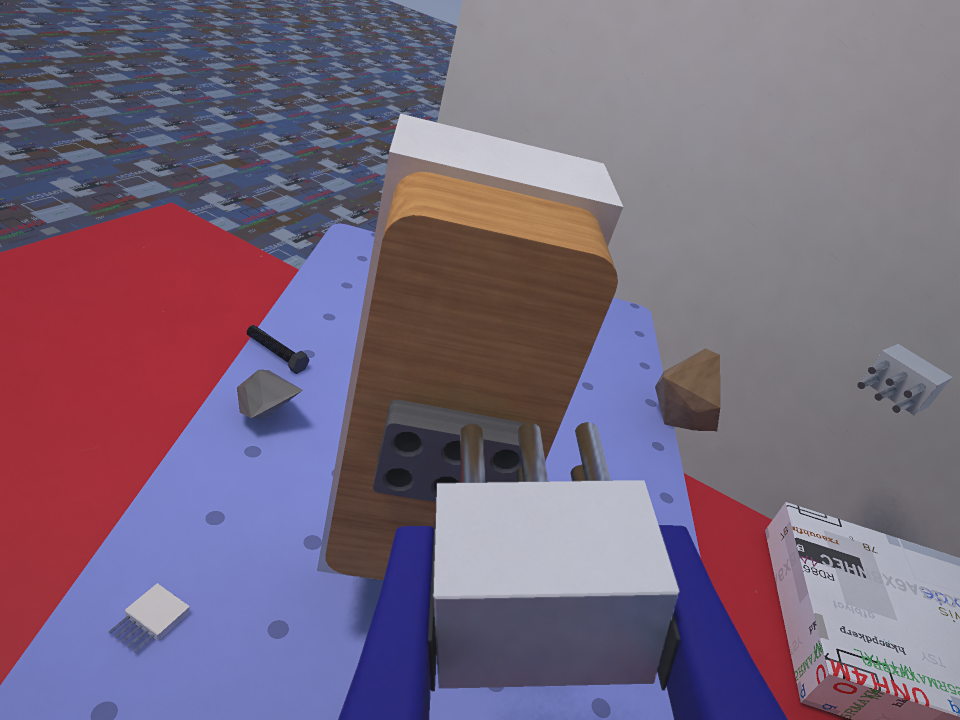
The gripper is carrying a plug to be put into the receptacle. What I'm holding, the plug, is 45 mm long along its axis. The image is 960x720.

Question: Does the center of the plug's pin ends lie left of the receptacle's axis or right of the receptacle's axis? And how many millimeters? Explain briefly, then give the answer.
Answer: Tip at [527, 452], receptacle at [452, 470]
Gap along the axis ≈ 11.8 mm
Pushed straight in, it lands at [524, 417]
Its miss has a component of 73.7 px right
Scale that way ≈ 4.26 px/mm
Offset = 73.7 / 4.26 = 17.3 mm
So: 17.3 mm right
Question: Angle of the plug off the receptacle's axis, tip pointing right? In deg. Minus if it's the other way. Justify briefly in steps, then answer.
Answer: Tip at [527, 452]
30 mm back along its center line: [542, 567]
If it were straight, that would be at [538, 569]
The difference has a component of 3.2 px right
At about 5.62 px/mm, that's 3.2 / 5.62 = 0.6 mm
Its rear end leans asin(0.6 / 30) = 1° that way, so its tip points left
So: -1
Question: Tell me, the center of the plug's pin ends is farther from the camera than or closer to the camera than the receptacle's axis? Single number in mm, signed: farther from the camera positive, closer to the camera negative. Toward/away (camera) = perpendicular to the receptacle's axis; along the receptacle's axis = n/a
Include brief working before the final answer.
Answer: Tip at [527, 452], receptacle at [452, 470]
Gap along the axis ≈ 11.8 mm
Pushed straight in, it lands at [524, 417]
Its miss has a component of 51.6 px closer to the camera
Scale that way ≈ 3.16 px/mm
Offset = 51.6 / 3.16 = 16.3 mm
So: -16.3
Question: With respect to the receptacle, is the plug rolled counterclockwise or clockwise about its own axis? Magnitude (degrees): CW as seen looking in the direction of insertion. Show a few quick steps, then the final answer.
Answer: Across its tip, its midline runs from [463, 453] to [591, 452]
Matched to the receptacle, that would run from [465, 442] to [588, 463]
So it's rolled about 14° counterclockwise
So: 14° counterclockwise
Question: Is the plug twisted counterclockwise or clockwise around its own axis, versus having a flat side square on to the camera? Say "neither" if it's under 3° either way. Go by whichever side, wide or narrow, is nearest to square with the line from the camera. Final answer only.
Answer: Clockwise
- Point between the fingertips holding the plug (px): [539, 546]
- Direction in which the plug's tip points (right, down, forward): [-0.03, -0.57, 0.82]
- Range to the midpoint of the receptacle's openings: 16.9 cm
